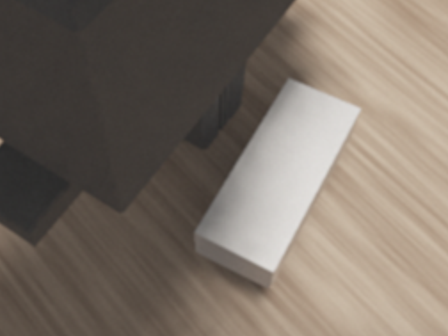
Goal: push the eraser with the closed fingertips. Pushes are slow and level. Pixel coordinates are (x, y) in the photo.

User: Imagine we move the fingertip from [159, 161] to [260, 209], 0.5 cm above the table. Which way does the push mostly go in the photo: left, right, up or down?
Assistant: right

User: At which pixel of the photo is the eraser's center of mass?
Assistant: [279, 178]

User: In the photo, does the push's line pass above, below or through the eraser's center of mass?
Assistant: Below it

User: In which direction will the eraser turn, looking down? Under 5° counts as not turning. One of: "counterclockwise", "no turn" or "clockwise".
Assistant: counterclockwise
